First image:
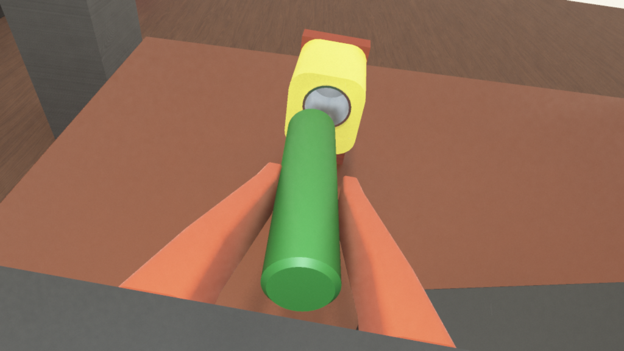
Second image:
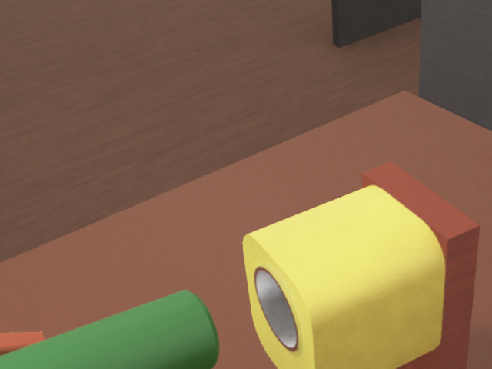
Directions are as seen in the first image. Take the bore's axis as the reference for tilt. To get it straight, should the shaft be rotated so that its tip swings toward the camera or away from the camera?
Toward the camera

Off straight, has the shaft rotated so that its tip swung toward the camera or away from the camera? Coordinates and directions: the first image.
Away from the camera

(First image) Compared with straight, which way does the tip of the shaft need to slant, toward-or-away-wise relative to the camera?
Toward the camera

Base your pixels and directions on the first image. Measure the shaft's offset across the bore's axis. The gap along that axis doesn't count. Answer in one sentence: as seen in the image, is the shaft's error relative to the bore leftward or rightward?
Its error is leftward.

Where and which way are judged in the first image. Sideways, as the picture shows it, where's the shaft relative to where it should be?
Too far left

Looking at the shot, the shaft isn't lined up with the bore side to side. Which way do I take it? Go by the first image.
Right

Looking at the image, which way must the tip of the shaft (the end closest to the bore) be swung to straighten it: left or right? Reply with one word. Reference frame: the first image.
right

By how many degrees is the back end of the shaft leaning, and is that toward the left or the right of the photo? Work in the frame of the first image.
4°, toward the right.
